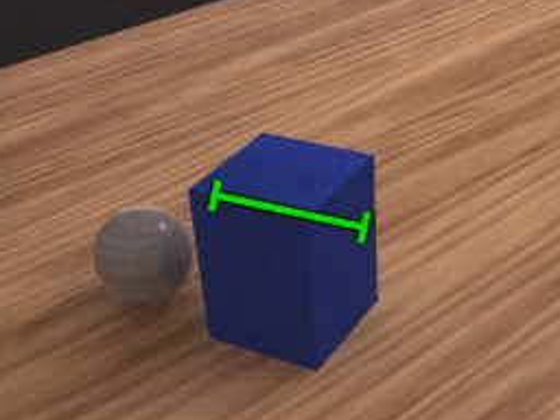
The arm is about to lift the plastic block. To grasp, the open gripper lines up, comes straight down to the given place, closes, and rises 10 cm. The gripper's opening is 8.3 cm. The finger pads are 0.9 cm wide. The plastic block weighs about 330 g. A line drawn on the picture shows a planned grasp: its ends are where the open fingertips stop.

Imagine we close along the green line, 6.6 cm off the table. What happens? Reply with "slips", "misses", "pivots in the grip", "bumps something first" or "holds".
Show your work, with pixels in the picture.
Open fingertips: [214, 195] and [363, 227]
Way in: clear.
The fingers overlap it by 2.1 cm from their tips.
Width at the pads: 6.3 cm
Once gripped, the pads press on it head-on.
Weight: about 330 g
Center of mass: [289, 248], 0.1 cm horizontally from the middle of where it's gripped
The pads can hold that.
Answer: holds
